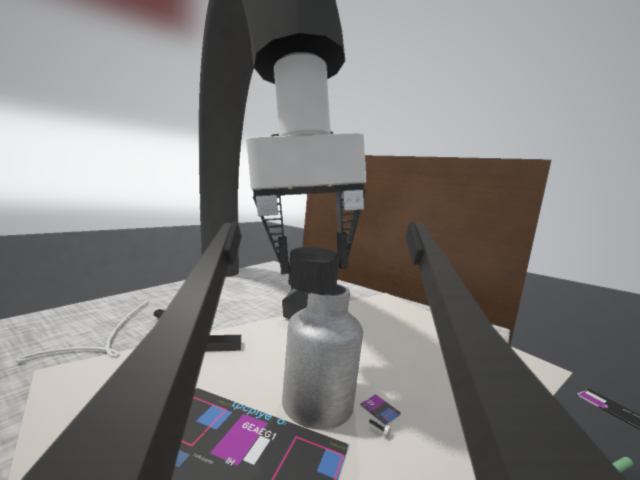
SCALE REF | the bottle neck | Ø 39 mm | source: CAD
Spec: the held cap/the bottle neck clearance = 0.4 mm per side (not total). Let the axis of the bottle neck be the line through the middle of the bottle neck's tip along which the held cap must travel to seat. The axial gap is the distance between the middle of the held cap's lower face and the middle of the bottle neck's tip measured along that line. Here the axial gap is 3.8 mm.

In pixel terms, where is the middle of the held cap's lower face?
(312,283)
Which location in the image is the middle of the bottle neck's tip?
(329,288)
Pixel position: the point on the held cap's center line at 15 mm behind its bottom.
(313,268)
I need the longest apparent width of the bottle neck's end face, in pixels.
40
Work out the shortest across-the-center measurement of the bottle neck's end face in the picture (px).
13
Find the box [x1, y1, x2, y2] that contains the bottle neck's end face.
[309, 282, 349, 295]
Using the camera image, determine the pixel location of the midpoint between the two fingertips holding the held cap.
(314,270)
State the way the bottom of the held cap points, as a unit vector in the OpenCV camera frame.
[-0.09, 0.96, 0.25]
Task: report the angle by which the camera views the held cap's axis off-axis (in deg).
67
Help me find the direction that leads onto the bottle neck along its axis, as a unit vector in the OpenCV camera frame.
[-0.09, 0.98, 0.18]
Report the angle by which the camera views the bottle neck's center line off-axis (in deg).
71
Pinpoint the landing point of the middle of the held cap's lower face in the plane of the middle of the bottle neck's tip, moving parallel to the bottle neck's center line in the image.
(312,287)
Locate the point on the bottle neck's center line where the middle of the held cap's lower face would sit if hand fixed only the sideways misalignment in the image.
(330,284)
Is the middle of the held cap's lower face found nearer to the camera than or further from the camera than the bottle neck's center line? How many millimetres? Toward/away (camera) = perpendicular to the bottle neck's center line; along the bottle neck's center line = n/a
Unclear from this view: probably between 10.0 mm nearer and 3.0 mm further. I'd look again from closer, or from another side.
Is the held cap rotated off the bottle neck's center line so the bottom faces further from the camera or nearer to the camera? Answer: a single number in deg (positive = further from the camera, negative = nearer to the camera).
5
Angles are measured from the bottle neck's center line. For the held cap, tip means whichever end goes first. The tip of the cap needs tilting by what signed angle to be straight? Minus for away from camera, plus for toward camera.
+5°
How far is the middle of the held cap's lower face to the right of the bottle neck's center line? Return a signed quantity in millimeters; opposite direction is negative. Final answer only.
-16.3
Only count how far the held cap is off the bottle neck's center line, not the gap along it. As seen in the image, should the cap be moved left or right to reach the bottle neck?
Right
